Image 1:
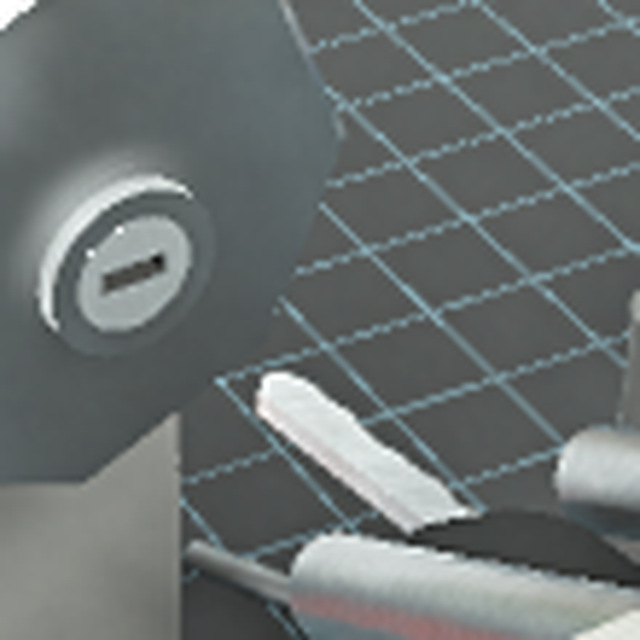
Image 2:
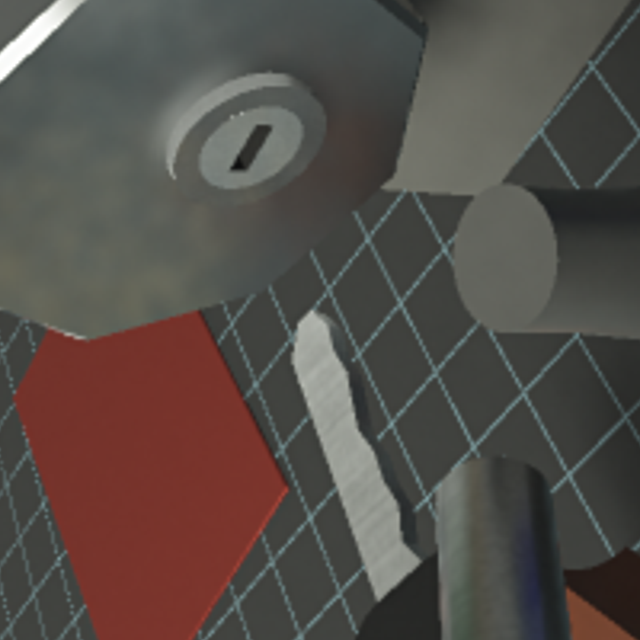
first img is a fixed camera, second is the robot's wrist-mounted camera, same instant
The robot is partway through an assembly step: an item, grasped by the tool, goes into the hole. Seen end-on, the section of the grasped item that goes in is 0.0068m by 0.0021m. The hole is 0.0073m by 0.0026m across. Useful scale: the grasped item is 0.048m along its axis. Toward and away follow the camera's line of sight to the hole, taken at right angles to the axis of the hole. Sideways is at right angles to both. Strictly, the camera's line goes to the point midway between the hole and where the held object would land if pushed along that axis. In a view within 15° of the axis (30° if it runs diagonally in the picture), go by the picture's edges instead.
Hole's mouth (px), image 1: [134, 273]
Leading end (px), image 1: [271, 383]
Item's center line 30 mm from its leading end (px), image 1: [465, 534]
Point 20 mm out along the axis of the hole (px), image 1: [247, 380]
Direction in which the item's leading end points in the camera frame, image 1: [-0.43, -0.33, 0.84]
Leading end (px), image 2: [312, 318]
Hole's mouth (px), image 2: [251, 148]
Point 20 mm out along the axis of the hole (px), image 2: [321, 276]
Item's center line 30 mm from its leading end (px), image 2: [413, 587]
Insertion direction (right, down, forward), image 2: [-0.44, -0.61, 0.66]
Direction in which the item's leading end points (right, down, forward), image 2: [-0.33, -0.60, 0.73]
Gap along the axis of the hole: 25.1 mm
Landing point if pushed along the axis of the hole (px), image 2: [224, 151]
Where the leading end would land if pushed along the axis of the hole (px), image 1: [126, 248]
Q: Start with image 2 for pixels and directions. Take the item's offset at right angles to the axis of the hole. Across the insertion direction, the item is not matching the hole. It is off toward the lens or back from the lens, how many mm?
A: Toward the lens, 1.9 mm.
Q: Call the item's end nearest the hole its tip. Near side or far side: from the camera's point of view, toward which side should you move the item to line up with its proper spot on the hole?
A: Far side
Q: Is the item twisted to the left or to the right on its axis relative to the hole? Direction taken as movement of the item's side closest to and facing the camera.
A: Right
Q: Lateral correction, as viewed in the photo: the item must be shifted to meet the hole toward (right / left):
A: Right
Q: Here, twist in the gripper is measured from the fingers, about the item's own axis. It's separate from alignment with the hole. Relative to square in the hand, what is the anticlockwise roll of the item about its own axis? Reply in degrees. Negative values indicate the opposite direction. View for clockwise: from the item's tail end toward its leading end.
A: -12.1
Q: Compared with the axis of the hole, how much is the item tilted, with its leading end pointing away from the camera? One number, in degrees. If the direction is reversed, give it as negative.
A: 4.5
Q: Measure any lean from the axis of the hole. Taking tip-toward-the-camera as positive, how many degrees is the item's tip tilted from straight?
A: -4.5 degrees
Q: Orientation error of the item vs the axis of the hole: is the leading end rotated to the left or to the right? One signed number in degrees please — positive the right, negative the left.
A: 5.5
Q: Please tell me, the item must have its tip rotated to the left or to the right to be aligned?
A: To the left.
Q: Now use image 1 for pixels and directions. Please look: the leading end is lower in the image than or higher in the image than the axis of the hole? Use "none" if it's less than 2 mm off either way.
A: none
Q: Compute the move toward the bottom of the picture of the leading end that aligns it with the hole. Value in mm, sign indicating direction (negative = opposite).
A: 1.3
